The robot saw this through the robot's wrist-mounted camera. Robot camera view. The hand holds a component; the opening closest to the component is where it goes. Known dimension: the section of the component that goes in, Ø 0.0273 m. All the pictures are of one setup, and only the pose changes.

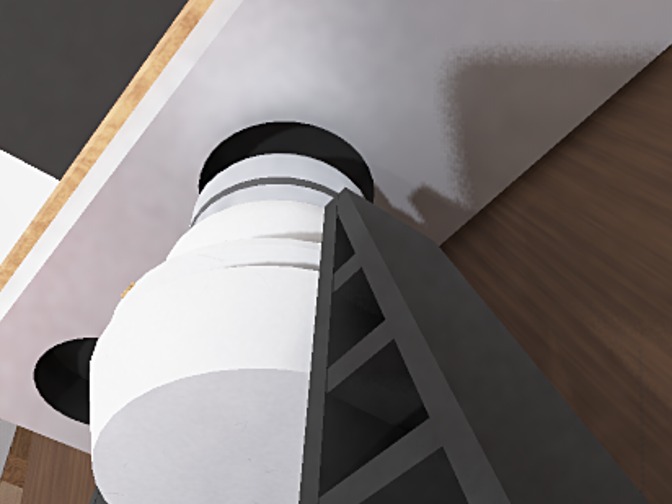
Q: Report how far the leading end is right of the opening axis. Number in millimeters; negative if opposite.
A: 0

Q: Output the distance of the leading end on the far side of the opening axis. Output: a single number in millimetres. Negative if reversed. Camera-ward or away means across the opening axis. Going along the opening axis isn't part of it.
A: 0

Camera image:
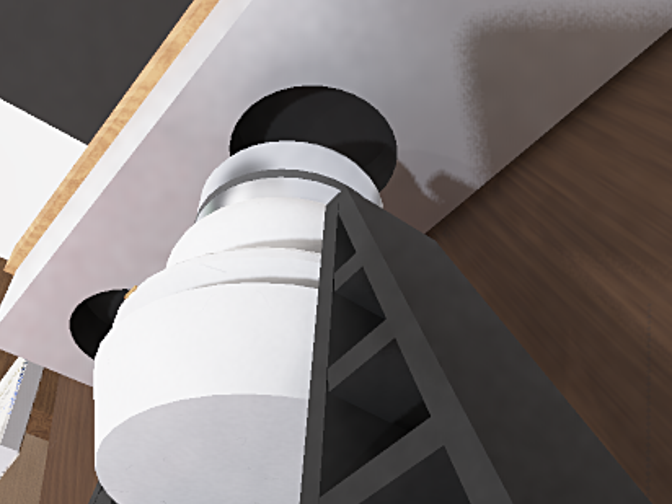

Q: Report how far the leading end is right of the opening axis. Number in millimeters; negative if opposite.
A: -3

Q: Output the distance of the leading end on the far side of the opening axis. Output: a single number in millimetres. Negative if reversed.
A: -2

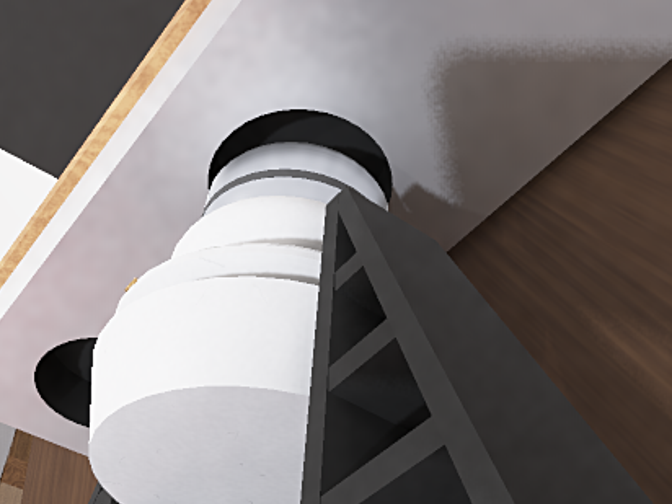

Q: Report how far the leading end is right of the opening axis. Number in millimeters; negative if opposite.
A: 0

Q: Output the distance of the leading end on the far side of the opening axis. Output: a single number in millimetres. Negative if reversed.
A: +2

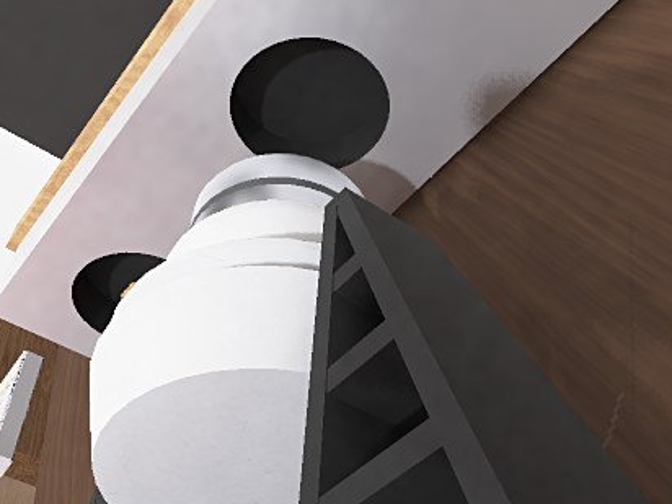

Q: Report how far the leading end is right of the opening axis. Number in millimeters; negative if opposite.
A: -3

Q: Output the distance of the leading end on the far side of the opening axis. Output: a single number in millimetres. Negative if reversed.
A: +5
